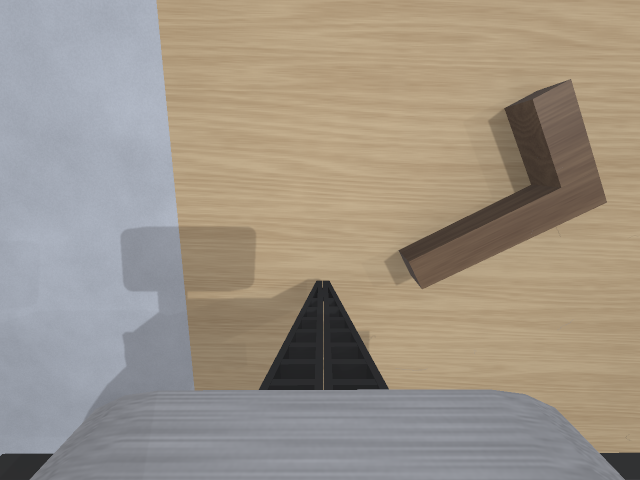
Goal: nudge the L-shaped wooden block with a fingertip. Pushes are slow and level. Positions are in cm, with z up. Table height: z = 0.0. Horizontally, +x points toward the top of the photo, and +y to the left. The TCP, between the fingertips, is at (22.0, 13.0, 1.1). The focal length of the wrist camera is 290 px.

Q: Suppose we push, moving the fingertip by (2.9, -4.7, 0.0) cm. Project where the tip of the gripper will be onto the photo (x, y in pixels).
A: (419, 240)

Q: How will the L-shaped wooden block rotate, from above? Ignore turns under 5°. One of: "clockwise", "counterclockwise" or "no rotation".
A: no rotation
